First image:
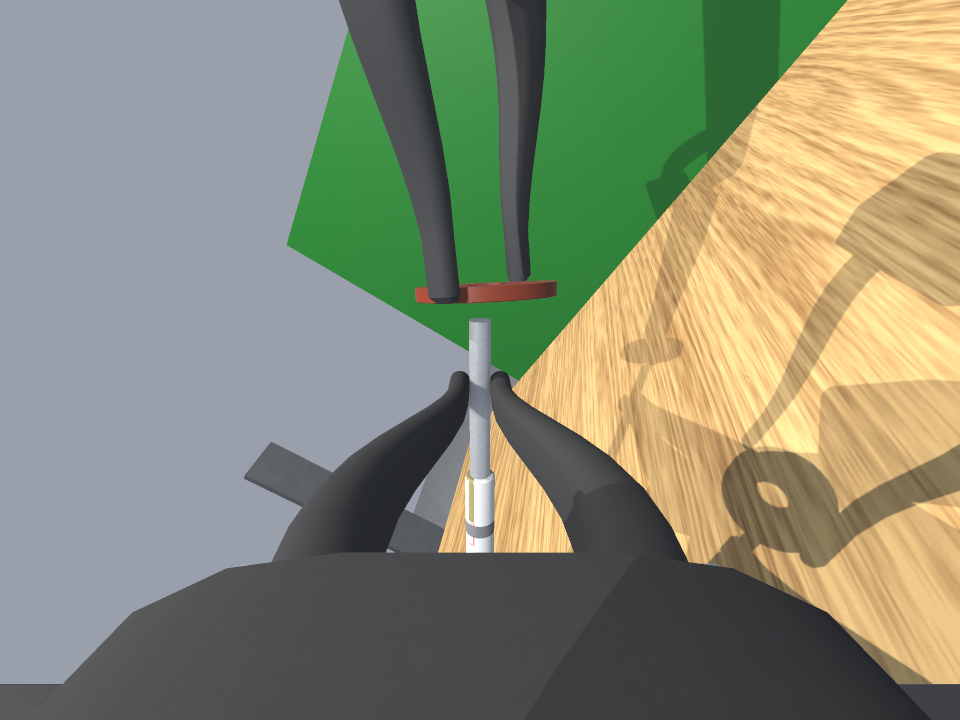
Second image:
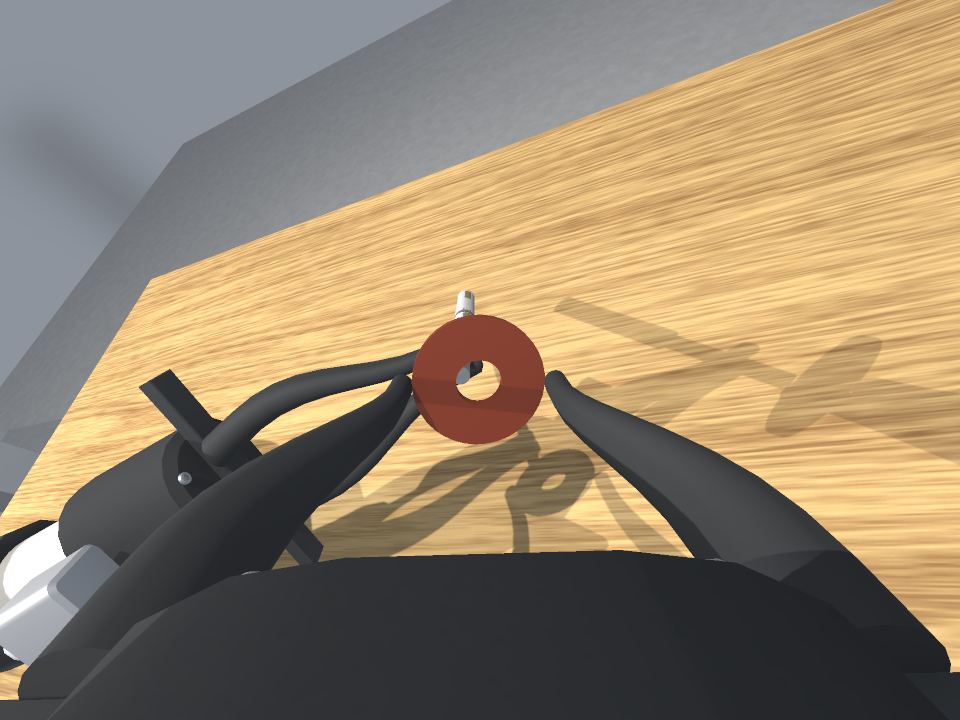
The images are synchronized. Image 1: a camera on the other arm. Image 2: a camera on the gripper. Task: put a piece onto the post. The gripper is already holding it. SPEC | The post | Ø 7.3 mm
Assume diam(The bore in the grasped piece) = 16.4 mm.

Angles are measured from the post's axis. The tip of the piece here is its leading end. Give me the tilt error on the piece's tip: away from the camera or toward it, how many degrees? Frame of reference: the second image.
Away from the camera, 6°

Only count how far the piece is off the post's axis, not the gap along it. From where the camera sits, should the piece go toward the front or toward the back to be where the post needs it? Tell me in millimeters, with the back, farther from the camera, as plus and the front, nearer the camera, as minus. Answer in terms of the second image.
+1 mm

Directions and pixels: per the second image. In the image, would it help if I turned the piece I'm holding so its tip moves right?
Yes

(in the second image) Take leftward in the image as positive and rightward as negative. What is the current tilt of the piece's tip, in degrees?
4°
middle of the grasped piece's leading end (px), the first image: (486, 298)
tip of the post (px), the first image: (480, 320)
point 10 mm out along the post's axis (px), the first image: (480, 289)
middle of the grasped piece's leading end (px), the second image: (478, 379)
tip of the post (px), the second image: (460, 375)
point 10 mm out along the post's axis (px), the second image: (459, 386)
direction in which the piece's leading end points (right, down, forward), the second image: [-0.09, -0.25, 0.96]
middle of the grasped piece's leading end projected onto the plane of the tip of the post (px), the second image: (477, 372)
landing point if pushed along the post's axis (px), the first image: (486, 316)

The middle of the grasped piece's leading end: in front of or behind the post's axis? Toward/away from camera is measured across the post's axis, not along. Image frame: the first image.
behind
